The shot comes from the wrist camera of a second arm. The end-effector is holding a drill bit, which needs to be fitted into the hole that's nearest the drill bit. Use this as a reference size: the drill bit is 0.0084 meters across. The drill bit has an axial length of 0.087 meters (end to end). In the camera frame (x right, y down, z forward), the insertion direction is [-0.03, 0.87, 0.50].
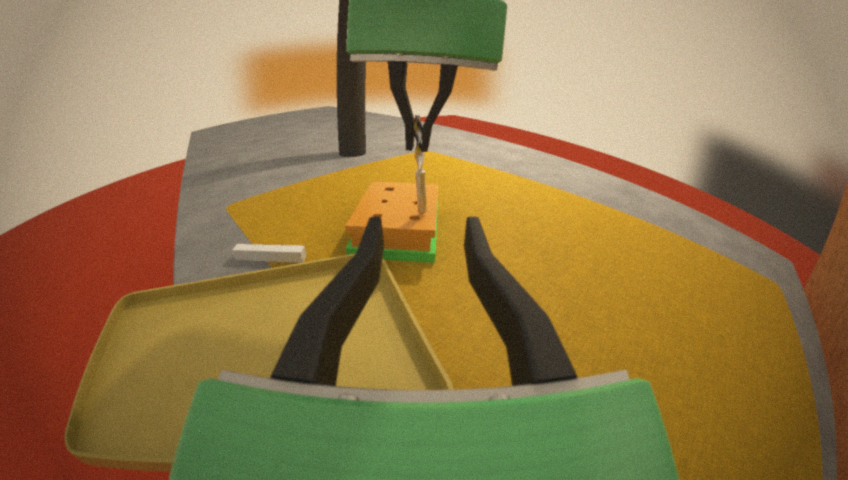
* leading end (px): [422, 212]
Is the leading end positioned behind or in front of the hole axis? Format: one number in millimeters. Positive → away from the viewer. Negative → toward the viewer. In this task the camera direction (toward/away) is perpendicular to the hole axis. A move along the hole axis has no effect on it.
8
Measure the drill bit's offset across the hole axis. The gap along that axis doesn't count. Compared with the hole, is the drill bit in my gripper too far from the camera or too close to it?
It's too far from the camera.
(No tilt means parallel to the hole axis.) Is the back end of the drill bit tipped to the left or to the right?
left
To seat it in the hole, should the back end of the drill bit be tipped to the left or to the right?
right
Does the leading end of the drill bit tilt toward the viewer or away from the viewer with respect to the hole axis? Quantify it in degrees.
toward, 1 degree
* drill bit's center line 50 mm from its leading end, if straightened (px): [424, 158]
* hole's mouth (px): [414, 217]
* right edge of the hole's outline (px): [420, 218]
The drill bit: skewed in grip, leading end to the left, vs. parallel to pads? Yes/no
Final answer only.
no
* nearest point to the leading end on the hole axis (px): [414, 215]
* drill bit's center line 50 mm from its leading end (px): [419, 158]
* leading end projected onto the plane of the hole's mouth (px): [422, 214]
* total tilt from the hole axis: 4 degrees
